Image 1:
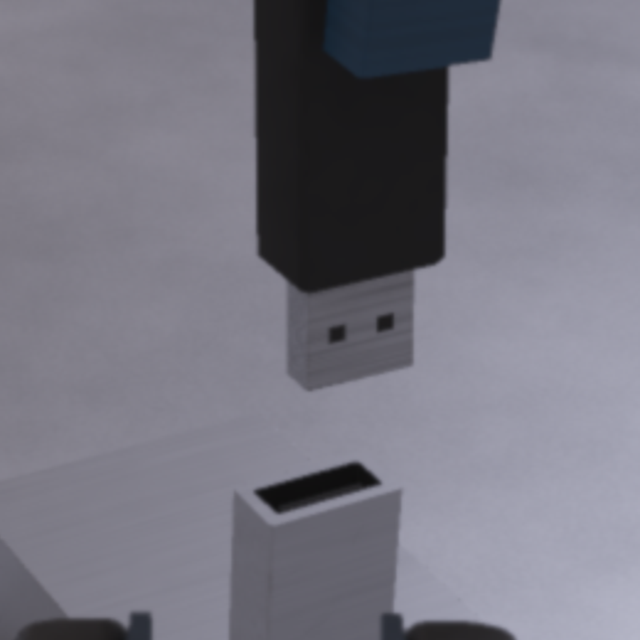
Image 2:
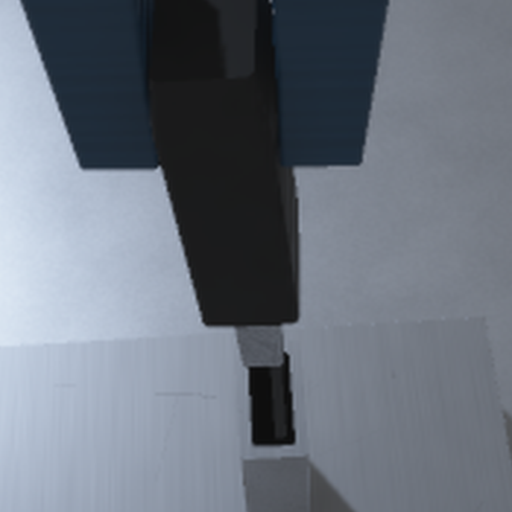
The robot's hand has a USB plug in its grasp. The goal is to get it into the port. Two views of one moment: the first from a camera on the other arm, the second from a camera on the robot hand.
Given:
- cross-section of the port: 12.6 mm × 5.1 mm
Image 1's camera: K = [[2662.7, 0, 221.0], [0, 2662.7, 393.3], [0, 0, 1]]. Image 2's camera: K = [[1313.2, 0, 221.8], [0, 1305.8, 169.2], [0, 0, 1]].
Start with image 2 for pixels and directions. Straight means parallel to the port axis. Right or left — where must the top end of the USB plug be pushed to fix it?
It must be pushed to the right.

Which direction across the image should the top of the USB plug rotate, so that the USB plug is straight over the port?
Right

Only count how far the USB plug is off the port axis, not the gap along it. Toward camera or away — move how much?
3.2 mm toward the camera.

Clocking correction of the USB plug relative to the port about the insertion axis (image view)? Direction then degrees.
CCW 4 deg

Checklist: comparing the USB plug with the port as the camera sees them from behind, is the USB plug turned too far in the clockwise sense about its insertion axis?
Yes
